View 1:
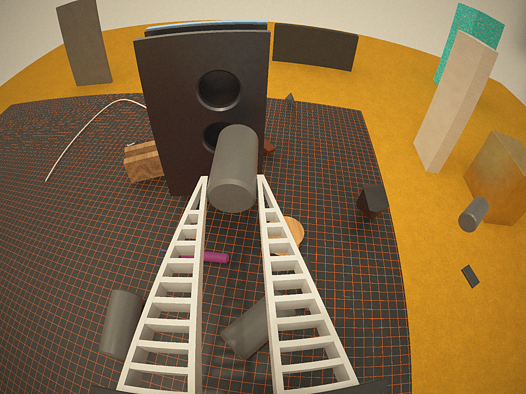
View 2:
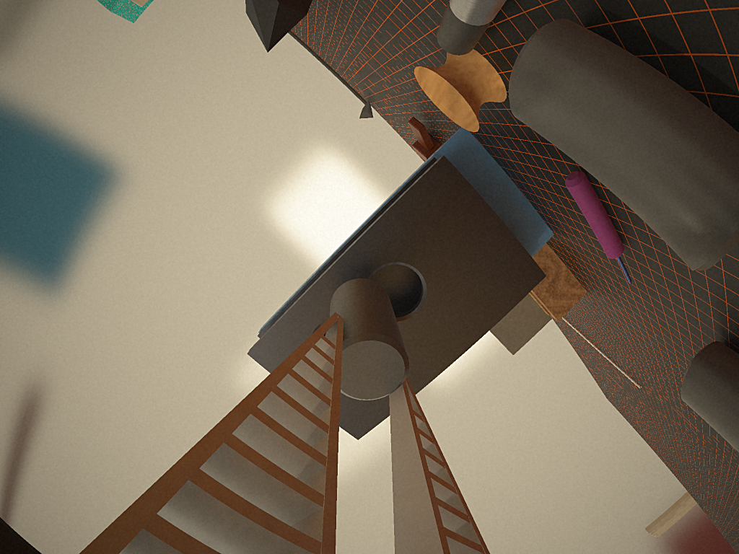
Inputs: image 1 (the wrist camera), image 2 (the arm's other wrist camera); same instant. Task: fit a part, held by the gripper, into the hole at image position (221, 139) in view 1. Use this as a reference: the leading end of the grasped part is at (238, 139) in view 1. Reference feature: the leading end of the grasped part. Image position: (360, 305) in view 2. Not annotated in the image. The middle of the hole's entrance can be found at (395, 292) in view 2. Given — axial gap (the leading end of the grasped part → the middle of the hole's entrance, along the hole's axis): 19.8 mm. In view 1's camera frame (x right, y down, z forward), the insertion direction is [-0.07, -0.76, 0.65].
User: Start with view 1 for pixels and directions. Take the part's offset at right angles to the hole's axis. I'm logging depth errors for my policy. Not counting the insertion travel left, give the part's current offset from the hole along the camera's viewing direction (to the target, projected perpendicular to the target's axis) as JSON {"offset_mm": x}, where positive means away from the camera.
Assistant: {"offset_mm": -14.7}
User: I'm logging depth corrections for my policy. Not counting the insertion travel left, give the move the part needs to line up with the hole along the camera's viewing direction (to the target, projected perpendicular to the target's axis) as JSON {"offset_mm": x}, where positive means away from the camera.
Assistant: {"offset_mm": 14.7}
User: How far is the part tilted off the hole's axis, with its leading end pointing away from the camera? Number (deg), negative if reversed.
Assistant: 0
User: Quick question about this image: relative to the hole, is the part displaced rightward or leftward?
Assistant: It's displaced rightward.
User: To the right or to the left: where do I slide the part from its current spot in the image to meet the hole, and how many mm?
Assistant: To the left, 13.2 mm
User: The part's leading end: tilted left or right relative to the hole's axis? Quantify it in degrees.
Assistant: right, 5 degrees
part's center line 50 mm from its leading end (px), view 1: (232, 187)
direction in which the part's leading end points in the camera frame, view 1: [0.01, -0.75, 0.66]
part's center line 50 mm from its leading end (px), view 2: (367, 357)
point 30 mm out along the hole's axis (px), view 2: (401, 312)
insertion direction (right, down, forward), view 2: [-0.03, -0.28, 0.96]
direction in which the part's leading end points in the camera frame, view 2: [-0.08, -0.34, 0.94]
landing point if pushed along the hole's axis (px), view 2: (360, 292)
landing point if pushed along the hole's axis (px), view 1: (238, 125)
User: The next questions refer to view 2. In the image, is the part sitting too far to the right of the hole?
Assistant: No
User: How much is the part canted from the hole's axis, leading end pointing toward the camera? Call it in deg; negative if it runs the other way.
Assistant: 4
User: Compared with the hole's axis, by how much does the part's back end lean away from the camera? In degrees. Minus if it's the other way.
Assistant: 4
